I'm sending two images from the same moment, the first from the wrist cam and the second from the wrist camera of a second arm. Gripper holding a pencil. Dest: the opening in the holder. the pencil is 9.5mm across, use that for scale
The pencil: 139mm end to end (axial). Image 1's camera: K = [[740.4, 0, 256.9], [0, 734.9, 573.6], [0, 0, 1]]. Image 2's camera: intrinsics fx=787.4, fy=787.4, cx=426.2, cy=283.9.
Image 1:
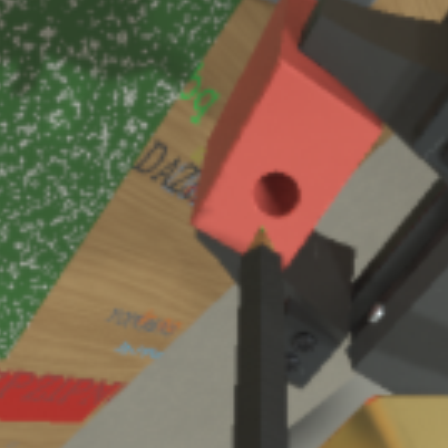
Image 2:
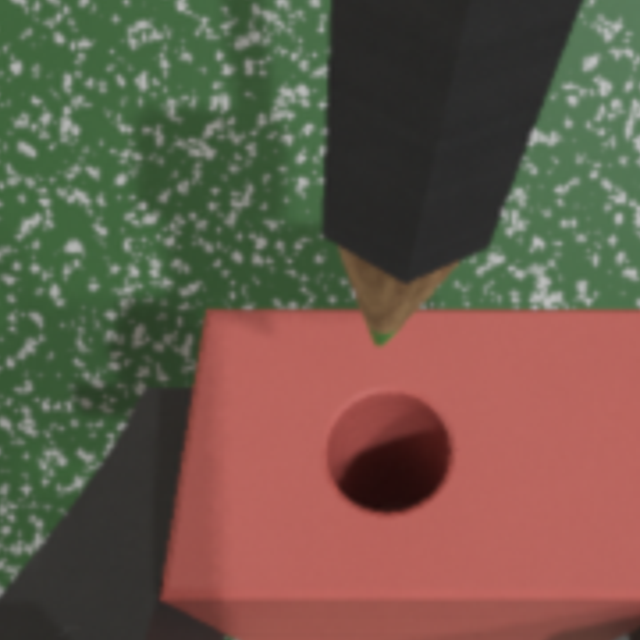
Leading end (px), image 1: [261, 229]
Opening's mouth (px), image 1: [275, 195]
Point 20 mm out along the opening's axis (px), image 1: [269, 247]
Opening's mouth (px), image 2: [388, 448]
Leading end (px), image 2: [379, 340]
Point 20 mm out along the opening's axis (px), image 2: [374, 344]
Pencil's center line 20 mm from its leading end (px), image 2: [416, 153]
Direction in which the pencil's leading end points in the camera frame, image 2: [-0.14, 0.50, 0.86]
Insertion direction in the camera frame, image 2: [0.00, 0.50, 0.87]
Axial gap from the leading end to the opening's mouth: 15.4 mm
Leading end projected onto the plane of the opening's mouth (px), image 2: [389, 420]
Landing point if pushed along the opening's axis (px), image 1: [266, 190]
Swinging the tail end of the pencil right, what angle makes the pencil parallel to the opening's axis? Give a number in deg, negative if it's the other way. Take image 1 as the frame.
-3
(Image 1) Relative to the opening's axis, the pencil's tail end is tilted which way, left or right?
Right
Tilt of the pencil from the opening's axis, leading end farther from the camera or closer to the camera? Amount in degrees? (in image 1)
Farther, 7°
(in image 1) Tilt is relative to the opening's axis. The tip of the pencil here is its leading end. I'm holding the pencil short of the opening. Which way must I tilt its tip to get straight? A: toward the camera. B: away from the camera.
A
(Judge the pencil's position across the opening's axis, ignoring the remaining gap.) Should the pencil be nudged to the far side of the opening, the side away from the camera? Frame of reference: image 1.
Yes
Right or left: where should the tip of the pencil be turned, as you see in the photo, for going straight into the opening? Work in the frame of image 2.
right
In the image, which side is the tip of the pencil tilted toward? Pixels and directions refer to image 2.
Left
